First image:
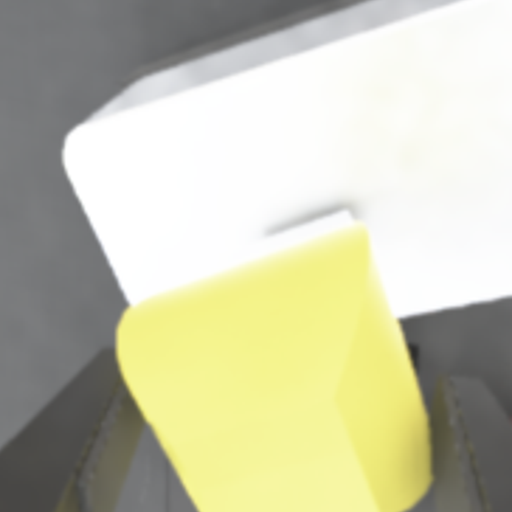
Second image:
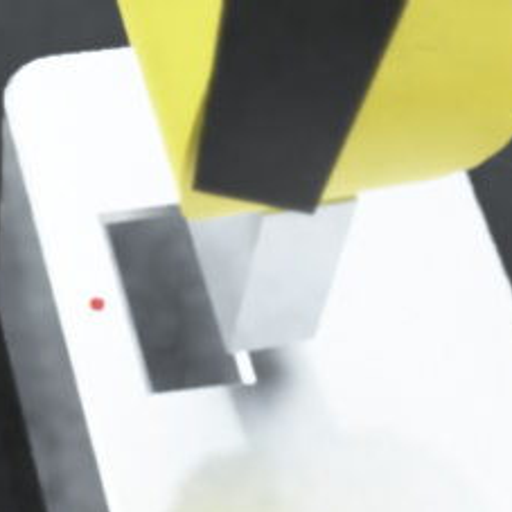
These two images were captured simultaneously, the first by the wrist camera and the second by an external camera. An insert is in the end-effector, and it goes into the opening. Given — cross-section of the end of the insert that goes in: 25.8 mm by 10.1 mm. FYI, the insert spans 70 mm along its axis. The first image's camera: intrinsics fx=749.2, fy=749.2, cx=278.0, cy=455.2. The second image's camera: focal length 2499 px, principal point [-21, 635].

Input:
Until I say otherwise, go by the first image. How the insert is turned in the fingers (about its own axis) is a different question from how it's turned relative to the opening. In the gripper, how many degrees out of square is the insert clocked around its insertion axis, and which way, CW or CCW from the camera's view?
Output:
24° CCW
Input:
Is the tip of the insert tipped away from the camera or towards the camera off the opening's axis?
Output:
away
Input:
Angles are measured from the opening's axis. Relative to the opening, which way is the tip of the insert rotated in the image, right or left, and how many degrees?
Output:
Left, 7 degrees
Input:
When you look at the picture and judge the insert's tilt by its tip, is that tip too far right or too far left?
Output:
The tip is too far left.
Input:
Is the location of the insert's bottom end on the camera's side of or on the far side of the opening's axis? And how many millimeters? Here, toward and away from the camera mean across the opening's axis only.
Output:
camera's side, 6.0 mm
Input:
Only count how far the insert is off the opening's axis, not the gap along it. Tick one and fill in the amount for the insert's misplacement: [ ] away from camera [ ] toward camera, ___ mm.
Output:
Toward camera, 6.0 mm
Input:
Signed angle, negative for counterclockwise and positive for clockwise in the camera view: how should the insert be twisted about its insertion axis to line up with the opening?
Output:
3°
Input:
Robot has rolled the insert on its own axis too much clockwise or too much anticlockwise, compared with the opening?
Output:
anticlockwise
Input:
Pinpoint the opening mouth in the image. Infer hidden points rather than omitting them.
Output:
[307, 277]
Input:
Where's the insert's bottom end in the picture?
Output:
[292, 255]
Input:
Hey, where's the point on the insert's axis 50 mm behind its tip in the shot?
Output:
[285, 394]
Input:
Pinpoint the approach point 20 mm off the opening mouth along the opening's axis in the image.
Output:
[290, 325]
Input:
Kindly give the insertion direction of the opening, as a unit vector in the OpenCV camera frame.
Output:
[0.19, -0.63, 0.75]
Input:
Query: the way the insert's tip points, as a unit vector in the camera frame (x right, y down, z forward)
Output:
[0.04, -0.61, 0.79]
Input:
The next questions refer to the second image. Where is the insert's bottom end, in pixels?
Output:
[240, 256]
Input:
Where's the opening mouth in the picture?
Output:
[173, 295]
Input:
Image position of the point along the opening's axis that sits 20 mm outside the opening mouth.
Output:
[189, 173]
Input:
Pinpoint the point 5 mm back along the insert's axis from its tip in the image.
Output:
[246, 232]
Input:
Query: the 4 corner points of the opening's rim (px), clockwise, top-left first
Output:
[105, 217], [192, 206], [244, 376], [153, 388]
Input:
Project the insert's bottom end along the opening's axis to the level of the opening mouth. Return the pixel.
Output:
[235, 287]
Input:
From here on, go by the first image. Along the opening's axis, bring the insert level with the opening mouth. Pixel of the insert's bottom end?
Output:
[297, 243]
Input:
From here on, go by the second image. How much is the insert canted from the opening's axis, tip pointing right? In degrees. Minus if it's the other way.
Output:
-3
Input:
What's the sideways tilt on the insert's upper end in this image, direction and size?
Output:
Right, 3°
